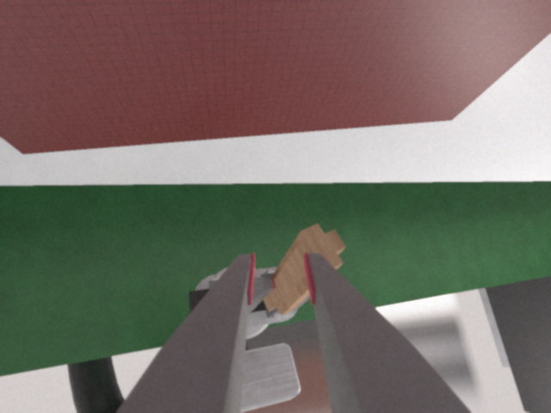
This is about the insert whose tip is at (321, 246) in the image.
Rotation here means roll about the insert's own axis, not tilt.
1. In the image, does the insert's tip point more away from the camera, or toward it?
toward
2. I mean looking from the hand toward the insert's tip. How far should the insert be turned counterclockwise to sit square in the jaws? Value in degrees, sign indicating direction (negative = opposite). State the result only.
18
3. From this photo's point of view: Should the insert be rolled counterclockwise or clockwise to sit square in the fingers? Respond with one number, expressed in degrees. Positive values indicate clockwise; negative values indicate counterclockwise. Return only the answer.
18
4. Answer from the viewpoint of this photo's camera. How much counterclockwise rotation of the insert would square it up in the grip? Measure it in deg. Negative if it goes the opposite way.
-18
